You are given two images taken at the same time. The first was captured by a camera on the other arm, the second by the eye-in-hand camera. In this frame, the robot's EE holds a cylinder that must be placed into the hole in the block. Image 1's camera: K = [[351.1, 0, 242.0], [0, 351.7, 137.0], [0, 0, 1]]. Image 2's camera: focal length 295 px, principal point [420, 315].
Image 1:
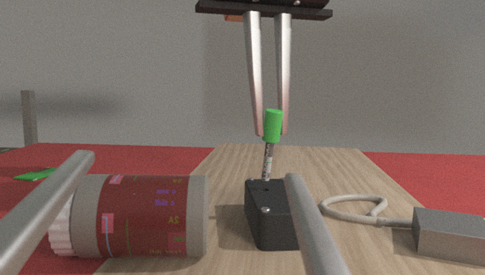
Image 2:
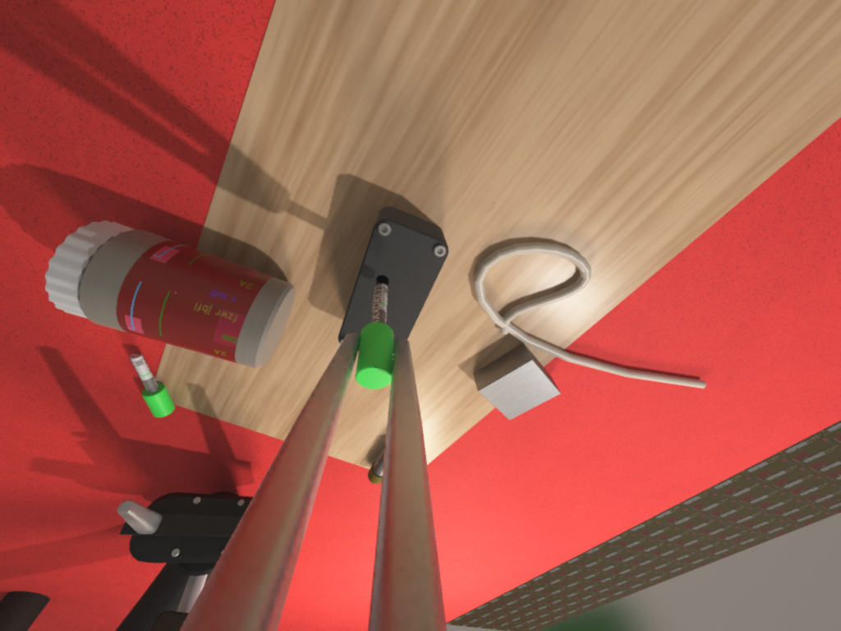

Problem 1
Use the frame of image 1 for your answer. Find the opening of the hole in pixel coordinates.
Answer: [264, 189]
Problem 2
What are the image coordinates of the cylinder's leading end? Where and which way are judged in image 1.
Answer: [265, 179]
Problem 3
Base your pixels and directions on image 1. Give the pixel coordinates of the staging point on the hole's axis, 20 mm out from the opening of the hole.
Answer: [265, 166]
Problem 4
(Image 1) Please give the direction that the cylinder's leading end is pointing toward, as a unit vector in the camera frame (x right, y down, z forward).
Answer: [-0.11, 0.95, 0.28]
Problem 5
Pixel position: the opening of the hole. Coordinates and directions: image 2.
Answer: [382, 281]
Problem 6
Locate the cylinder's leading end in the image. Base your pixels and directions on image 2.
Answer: [381, 288]
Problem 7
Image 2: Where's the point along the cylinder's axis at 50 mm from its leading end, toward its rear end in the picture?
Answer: [375, 360]
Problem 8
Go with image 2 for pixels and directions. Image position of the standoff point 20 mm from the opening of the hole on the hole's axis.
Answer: [379, 298]
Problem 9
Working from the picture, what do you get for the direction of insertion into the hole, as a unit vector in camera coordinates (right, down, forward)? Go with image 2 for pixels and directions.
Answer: [-0.04, -0.54, 0.84]
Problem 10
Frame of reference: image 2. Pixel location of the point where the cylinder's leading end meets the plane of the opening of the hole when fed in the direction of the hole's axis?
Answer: [382, 281]
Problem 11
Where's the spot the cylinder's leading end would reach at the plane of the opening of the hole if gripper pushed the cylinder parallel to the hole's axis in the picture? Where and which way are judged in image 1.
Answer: [264, 189]
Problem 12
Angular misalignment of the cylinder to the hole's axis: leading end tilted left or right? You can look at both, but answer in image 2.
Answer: left
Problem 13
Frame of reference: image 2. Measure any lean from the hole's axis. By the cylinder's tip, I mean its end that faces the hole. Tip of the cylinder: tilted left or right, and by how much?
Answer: Left by 2°
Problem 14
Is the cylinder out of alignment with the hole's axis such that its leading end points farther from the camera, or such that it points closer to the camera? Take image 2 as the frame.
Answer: closer
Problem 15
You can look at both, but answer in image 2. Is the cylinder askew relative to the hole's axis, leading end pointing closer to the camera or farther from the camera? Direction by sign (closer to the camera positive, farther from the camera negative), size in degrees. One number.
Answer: 8
